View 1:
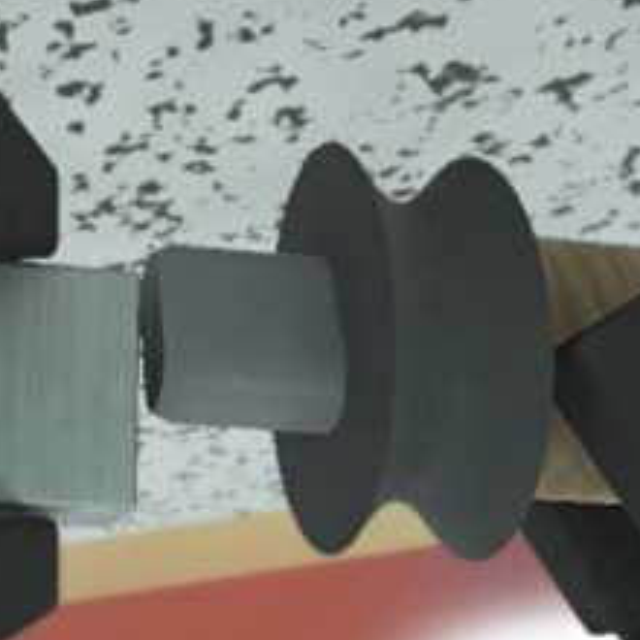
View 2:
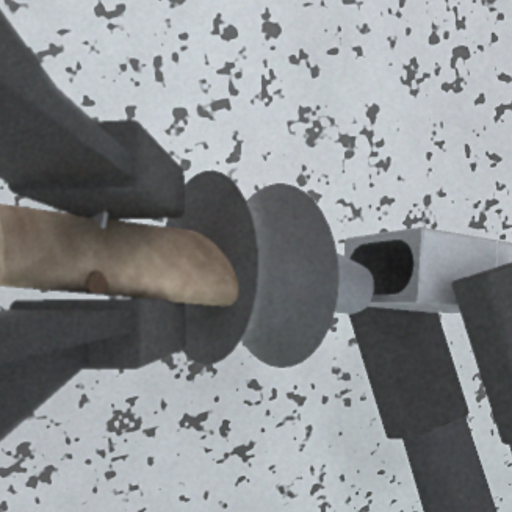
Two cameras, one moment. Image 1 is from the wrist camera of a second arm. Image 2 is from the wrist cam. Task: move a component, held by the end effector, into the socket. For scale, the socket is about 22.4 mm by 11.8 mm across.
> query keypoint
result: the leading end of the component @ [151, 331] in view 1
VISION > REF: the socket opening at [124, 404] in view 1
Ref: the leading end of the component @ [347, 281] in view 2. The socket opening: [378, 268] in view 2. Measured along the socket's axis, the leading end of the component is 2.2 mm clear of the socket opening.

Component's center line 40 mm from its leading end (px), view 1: [486, 356]
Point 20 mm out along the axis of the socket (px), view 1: [295, 414]
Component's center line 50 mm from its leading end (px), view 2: [139, 257]
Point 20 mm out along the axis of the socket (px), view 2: [301, 258]
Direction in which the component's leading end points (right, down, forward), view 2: [0.90, 0.08, 0.43]
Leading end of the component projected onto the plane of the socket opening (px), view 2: [355, 282]
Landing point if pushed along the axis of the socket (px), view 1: [131, 329]
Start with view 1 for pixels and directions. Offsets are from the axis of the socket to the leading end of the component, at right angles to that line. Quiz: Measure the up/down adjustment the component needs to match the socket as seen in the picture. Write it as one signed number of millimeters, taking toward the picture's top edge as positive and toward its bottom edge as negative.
-8 mm
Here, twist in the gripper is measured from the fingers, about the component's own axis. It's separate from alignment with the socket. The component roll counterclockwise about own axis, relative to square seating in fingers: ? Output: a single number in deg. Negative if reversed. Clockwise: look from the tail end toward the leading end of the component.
-20
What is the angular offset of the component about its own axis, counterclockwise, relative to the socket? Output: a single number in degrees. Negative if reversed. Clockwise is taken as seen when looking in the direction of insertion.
-20
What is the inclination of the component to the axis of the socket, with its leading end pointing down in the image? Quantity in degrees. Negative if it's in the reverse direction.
0
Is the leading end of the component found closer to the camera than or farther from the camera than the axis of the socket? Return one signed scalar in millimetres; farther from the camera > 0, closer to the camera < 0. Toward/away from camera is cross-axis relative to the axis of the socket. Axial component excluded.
-1
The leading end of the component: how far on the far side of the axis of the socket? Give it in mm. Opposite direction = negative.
-1
